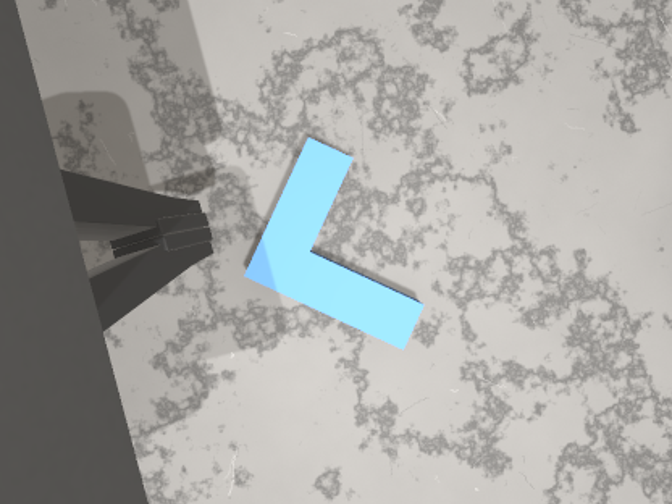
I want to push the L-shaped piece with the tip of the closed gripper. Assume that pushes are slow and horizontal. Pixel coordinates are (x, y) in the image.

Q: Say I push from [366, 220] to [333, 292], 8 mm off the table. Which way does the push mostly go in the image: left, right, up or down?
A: down

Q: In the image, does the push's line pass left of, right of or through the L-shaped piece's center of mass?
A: Right of it

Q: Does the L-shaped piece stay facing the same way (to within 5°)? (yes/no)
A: no
